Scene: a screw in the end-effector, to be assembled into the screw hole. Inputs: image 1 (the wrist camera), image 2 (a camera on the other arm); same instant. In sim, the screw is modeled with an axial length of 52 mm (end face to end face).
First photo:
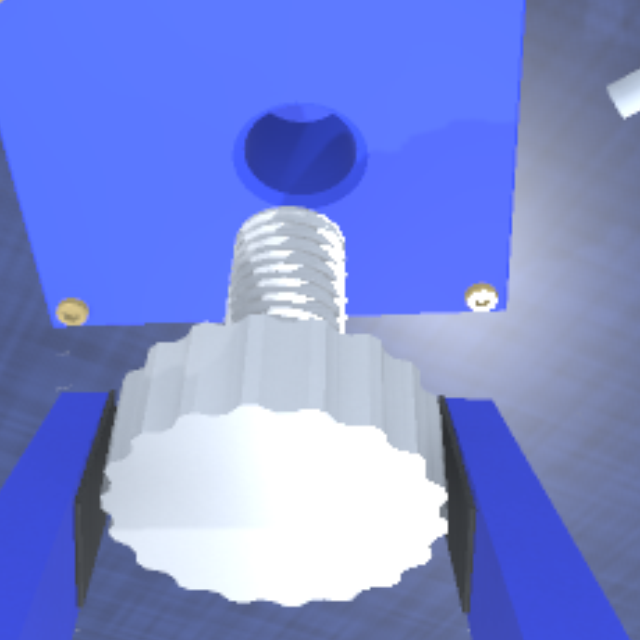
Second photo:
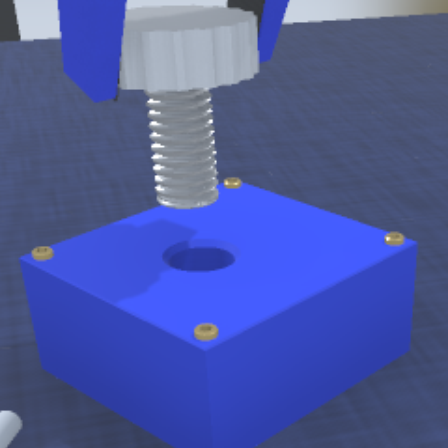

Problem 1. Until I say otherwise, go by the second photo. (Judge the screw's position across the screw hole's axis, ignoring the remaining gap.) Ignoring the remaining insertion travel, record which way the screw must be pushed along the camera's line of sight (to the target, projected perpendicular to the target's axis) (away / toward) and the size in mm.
Toward, 6.6 mm

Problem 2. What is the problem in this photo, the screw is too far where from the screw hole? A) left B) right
A

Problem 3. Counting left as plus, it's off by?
2.8 mm

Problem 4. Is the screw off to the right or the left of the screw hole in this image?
The left

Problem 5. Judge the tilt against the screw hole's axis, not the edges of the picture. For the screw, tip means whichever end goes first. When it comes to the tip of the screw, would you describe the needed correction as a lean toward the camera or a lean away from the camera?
Away
